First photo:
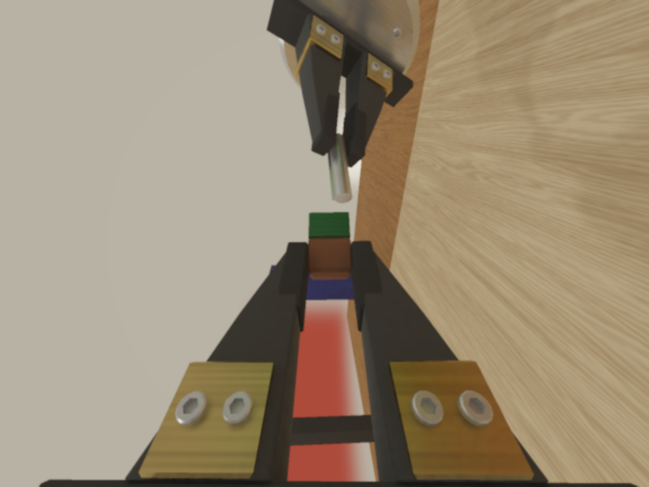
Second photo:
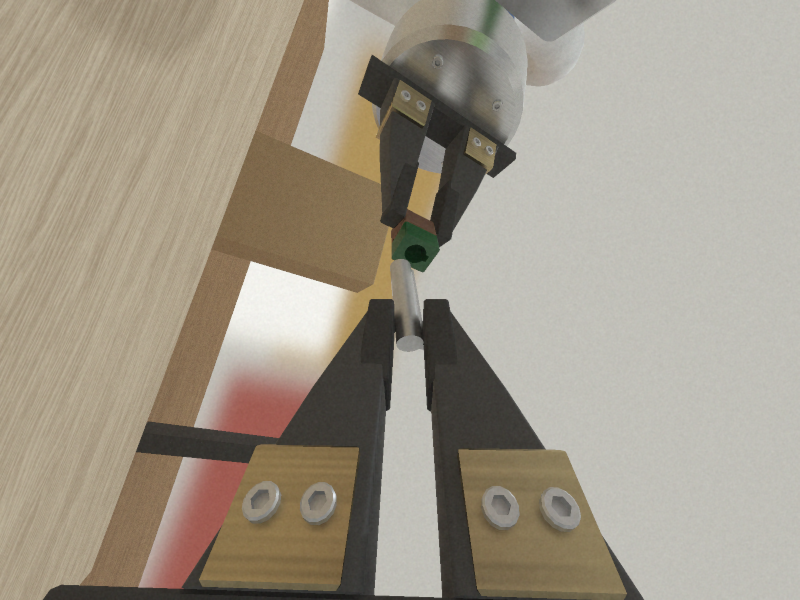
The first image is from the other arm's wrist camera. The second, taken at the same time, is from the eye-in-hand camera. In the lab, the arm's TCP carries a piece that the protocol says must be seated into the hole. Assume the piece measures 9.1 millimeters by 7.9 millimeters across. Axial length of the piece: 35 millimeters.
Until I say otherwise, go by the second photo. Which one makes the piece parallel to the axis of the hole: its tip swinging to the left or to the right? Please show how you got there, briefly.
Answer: Tip at (400, 267)
30 mm back along its center line: (408, 329)
If it were straight, that would be at (403, 326)
The difference has a component of 4.6 px to the right
At about 3.31 px/mm, that's 4.6 / 3.31 = 1.4 mm
Its back end leans asin(1.4 / 30) = 3° that way, so its tip points to the left
Answer: right

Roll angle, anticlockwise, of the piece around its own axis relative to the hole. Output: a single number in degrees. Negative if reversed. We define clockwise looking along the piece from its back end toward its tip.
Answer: -1

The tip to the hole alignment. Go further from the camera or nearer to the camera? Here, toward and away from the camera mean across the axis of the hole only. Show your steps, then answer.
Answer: The second photo: tip at (400, 267), hole at (415, 254)
The first photo: tip at (343, 198), hole at (329, 220)
Let g be the gap along the axis, d the offset away from the second photo's camera, and s the offset to the right in the second photo
s ≈ -6.3 mm
In the second photo it looks 4.2 mm out along the axis: 0.55 g + 0.83 d + 0.04 s = 4.2
In the first photo it looks 9.6 mm out along the axis: 0.88 g - 0.39 d + 0.26 s = 9.6
Solving: g = 11.7 mm, d = -2.4 mm
Answer: further

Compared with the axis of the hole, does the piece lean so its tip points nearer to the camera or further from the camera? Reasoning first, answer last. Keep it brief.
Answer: If it were straight, the piece would be seen about 36° from end-on
It's seen about 39° from end-on
Its back end leans 39 - 36 = 3° further from the camera, so its tip points nearer to the camera
Answer: nearer
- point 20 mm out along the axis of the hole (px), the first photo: (328, 181)
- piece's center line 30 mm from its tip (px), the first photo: (337, 147)
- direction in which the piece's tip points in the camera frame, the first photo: [0.07, 0.91, -0.40]
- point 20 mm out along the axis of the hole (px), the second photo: (419, 284)
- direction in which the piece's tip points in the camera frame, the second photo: [-0.08, -0.71, 0.70]
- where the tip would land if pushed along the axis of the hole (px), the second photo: (399, 250)
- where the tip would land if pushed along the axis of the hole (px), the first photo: (344, 221)
